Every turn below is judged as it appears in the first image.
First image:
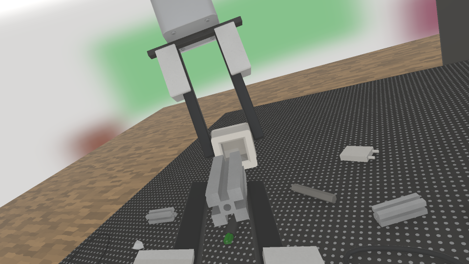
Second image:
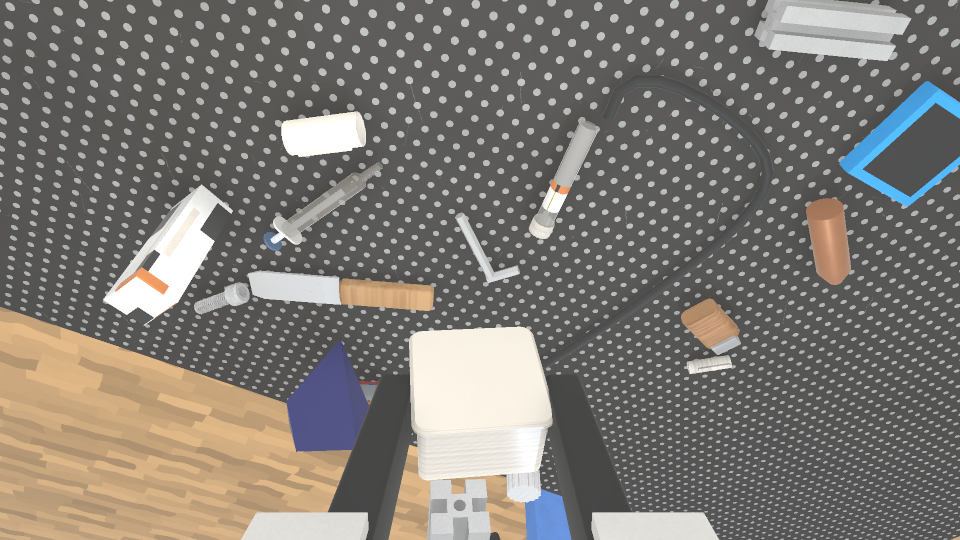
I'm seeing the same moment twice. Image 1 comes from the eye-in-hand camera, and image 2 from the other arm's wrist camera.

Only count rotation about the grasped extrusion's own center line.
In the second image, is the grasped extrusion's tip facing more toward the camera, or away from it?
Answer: toward

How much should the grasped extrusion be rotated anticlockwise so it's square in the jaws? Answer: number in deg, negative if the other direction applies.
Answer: -15

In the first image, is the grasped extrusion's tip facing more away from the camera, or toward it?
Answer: away
